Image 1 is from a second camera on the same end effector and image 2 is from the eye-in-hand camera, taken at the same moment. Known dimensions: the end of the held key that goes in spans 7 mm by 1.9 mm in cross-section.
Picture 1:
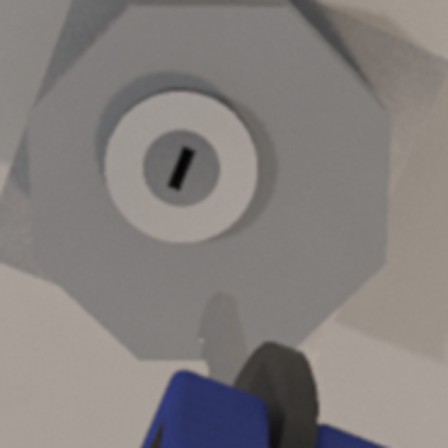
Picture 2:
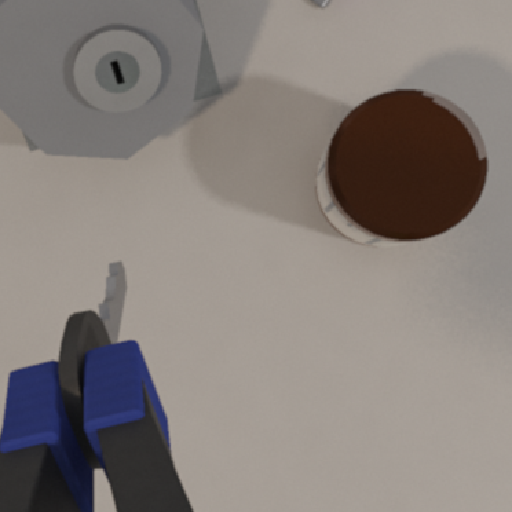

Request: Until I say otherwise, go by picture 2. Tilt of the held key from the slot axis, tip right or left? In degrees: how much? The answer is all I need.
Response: right, 7.9 degrees
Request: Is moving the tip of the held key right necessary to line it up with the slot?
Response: yes
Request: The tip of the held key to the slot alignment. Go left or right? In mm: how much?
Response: right, 3 mm
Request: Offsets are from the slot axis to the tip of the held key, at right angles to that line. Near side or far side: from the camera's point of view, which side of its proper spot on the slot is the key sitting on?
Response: Far side
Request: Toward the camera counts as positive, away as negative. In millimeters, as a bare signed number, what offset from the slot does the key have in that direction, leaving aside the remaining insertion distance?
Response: -5
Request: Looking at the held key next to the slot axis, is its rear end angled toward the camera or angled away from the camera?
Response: toward
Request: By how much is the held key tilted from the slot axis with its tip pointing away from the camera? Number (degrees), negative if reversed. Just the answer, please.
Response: 3.2
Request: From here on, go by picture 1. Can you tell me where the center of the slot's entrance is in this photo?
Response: (181, 168)
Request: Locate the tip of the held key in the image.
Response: (212, 310)
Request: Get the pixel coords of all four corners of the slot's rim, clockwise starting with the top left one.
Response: (183, 145), (196, 150), (179, 191), (166, 186)
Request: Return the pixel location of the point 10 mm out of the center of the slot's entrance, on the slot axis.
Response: (179, 180)
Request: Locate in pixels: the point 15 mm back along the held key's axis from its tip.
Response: (223, 369)
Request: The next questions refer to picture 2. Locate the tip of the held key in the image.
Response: (118, 265)
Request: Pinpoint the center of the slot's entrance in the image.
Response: (117, 72)
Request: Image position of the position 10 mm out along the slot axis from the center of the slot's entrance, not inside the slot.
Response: (118, 86)
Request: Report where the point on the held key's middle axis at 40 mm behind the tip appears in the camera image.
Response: (93, 397)
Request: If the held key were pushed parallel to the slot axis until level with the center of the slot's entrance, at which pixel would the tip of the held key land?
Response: (107, 88)
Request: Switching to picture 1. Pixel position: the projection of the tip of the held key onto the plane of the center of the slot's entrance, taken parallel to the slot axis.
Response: (215, 157)
